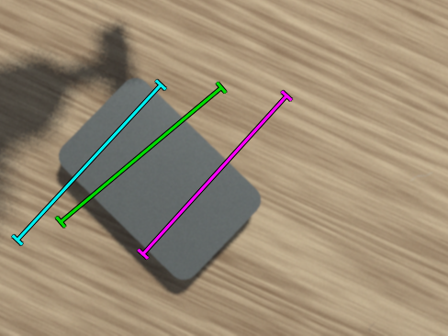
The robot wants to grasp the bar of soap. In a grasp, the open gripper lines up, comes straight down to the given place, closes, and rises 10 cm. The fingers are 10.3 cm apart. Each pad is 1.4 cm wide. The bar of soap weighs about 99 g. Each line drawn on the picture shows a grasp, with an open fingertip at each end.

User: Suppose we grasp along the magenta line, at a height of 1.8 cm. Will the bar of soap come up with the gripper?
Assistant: Yes.
